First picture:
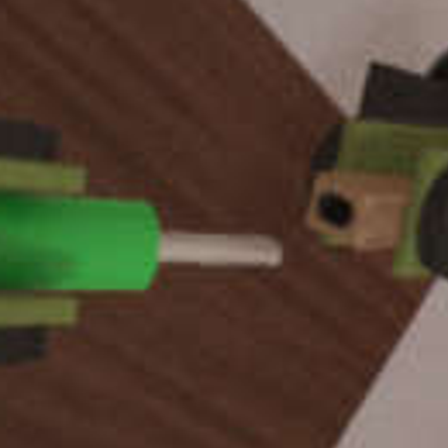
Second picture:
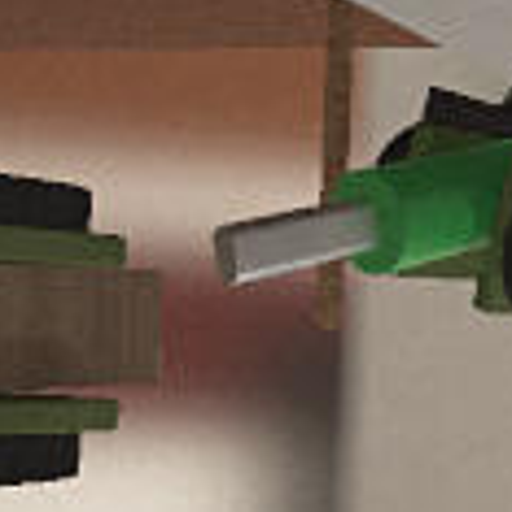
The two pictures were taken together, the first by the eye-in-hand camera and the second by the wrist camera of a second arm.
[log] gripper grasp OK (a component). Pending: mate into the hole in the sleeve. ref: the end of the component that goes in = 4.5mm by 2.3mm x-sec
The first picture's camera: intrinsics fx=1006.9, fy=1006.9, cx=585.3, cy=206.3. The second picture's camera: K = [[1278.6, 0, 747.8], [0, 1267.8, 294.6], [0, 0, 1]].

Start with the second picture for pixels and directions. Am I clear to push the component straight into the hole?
No. Swing the component's tail end 13° down in the image, pivoting on its leading end. Turn it 4° clockwise, as seen from its tail end. Move the component 5.1 mm down in the image and 6.0 mm away from the camera. Then guide it straight in.
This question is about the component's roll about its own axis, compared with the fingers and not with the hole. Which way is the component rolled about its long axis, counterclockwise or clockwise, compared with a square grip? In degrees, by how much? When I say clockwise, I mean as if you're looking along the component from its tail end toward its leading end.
14° clockwise
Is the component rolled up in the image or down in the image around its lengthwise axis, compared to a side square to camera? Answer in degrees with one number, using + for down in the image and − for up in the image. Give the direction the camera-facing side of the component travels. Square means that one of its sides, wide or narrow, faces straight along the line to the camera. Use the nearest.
+11
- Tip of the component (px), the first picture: [271, 250]
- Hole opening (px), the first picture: [334, 209]
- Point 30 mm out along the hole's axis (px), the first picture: [52, 206]
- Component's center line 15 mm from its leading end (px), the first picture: [124, 245]
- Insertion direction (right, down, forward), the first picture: [0.51, 0.01, 0.86]
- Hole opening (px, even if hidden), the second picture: [139, 325]
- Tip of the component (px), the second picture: [225, 255]
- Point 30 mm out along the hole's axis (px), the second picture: [435, 321]
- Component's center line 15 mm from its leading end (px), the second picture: [380, 219]
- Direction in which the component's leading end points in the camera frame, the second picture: [-0.49, 0.22, -0.84]
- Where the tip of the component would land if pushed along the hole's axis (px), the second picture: [195, 254]
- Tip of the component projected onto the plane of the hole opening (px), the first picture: [289, 250]
